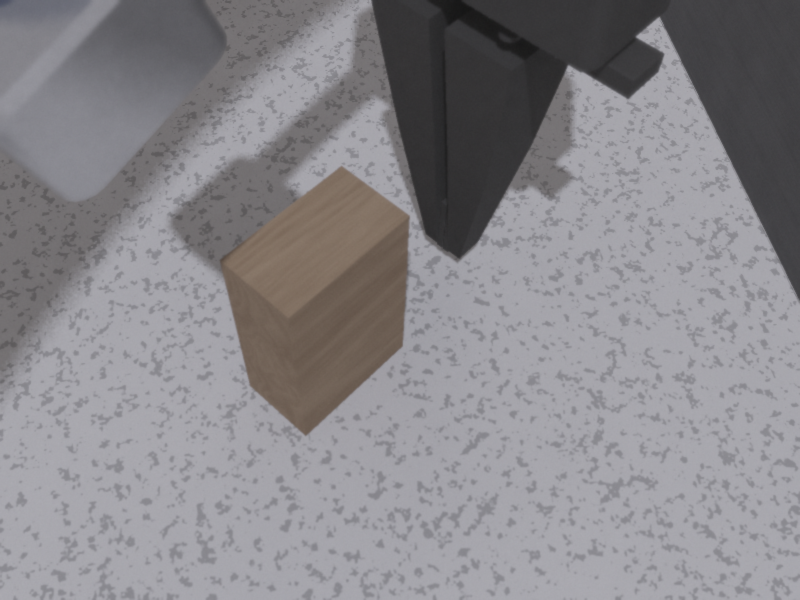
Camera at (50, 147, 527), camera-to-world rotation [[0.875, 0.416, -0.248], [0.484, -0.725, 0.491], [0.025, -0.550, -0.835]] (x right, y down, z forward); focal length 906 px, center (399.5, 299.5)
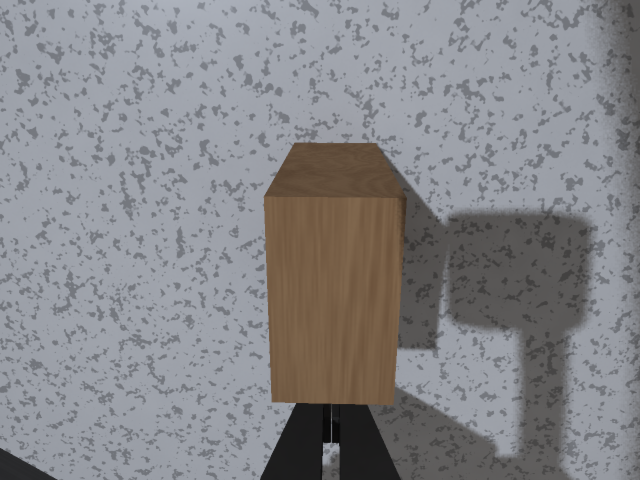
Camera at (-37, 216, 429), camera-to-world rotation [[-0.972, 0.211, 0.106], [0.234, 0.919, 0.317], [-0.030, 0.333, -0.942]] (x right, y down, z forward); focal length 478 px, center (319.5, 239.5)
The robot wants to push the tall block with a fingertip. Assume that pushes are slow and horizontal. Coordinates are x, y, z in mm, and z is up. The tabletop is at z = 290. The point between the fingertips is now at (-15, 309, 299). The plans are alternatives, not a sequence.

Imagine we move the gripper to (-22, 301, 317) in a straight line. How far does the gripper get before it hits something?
All the way

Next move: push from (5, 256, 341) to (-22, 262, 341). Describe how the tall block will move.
It starts to tip over.

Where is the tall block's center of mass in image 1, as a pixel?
(322, 308)
